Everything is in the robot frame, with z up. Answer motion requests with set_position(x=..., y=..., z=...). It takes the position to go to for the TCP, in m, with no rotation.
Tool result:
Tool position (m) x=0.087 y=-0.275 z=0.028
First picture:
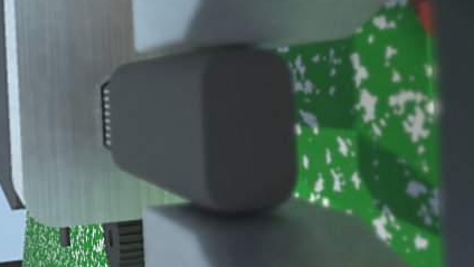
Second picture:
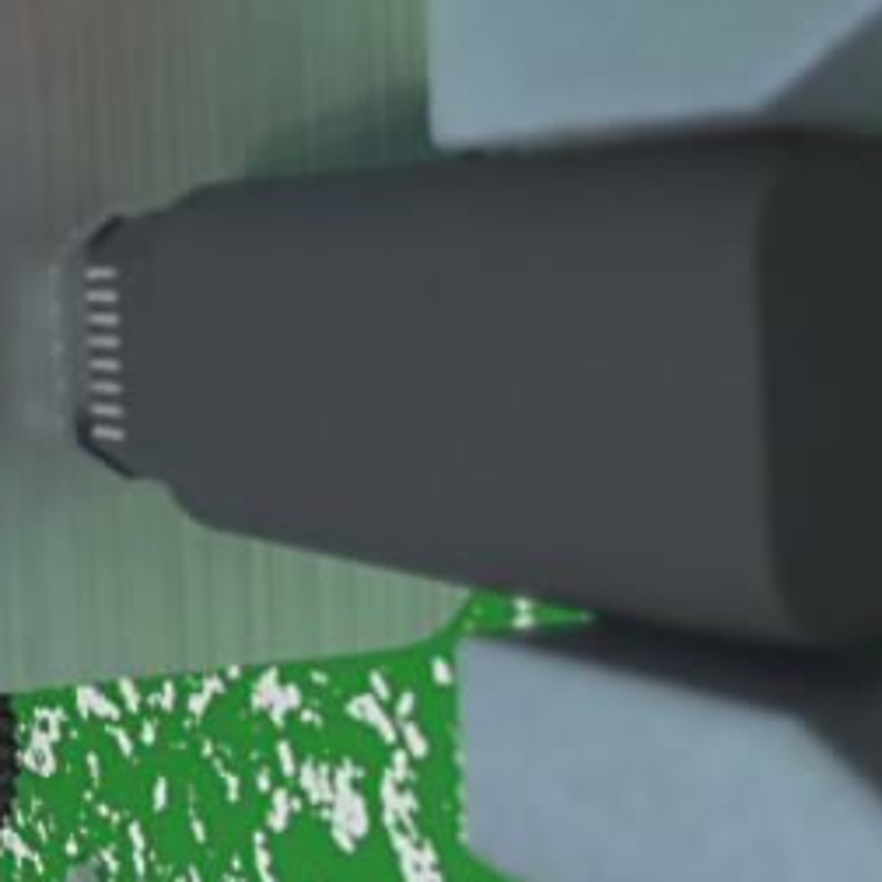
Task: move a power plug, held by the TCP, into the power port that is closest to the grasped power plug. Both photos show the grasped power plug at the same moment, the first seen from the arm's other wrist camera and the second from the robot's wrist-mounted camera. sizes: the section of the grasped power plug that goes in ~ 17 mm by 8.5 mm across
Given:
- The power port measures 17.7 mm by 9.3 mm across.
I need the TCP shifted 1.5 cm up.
set_position(x=0.087, y=-0.275, z=0.043)
